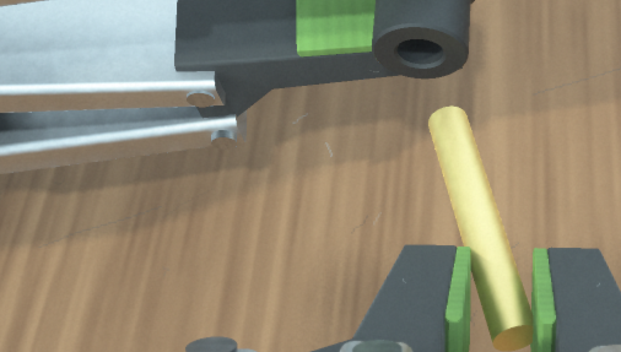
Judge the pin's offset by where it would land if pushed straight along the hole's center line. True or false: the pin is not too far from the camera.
False
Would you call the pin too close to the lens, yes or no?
No
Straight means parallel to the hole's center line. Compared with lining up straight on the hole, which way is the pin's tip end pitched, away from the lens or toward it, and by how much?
Away from the lens, 15°
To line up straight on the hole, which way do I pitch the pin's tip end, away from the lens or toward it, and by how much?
Toward the lens, 15°
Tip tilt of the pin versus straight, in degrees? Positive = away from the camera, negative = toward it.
+15°
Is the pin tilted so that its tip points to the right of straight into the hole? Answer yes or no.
no
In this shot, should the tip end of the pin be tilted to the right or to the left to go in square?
It should be tilted to the right.
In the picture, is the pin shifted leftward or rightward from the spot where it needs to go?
It's shifted rightward.
